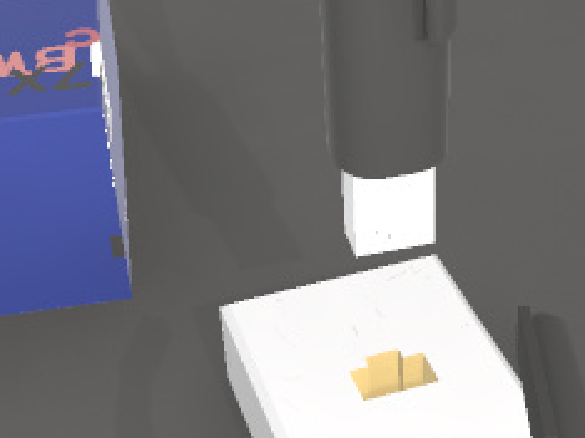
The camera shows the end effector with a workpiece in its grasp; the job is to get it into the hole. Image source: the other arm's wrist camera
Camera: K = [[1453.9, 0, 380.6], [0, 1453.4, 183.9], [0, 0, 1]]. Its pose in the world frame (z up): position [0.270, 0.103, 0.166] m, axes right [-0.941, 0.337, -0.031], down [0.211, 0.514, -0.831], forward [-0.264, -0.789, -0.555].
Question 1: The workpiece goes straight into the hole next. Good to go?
No. Roll the workpiece 4° counterclockwise, as seen from its top. Then push it straight in.

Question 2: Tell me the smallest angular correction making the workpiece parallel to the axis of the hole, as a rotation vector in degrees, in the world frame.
[0, 1, 0]

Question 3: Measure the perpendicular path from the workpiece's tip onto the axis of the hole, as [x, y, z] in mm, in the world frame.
[0.0, 0.0, 0.0]
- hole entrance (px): (393, 376)
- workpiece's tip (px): (389, 238)
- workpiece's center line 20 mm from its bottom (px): (386, 119)
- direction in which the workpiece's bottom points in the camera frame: [0.02, 0.83, 0.55]
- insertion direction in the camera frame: [0.03, 0.83, 0.55]
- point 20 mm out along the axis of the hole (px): (390, 273)
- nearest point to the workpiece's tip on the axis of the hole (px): (389, 238)
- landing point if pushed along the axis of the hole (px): (393, 376)
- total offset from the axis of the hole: 0 mm
